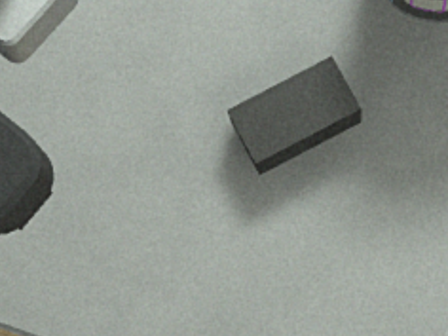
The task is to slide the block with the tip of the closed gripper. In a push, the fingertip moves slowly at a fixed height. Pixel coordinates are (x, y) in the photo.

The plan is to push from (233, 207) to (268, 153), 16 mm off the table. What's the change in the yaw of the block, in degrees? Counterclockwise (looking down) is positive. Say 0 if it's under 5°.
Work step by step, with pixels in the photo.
In the photo, it goes mostly up.
The center of mass is at (295, 116).
The push's line passes through the center of mass.
Pushing up, through the center of mass, slides it with almost no turn.
Answer: 0
